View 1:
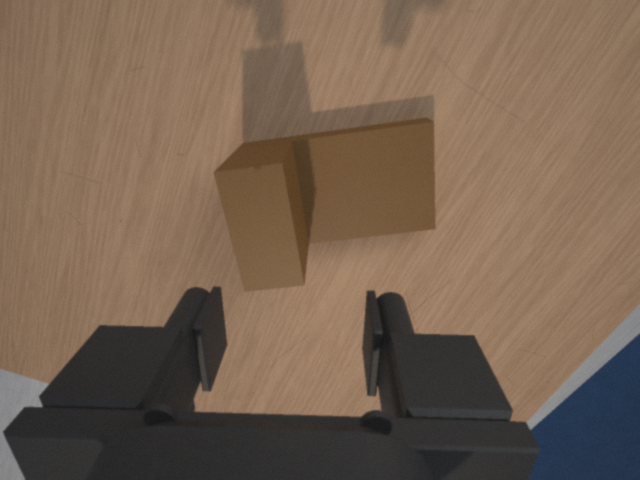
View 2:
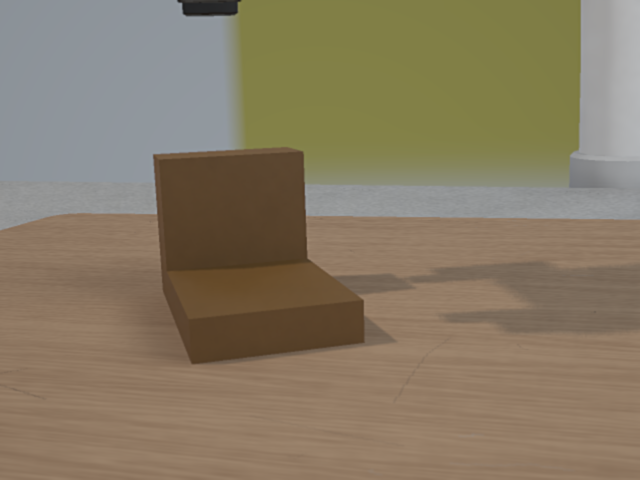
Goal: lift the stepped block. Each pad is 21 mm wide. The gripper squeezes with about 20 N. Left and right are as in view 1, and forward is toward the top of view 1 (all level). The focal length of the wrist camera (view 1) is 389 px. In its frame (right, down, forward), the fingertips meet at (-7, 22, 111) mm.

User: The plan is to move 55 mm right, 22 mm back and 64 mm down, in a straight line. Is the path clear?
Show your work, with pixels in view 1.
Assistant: Path of the gripper's tip: (294, 318) to (427, 274)
Height above the table: 107 mm to 43 mm
Nothing is in the way.
Answer: Yes

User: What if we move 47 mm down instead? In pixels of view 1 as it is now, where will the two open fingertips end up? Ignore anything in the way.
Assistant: (253, 244) and (354, 247)
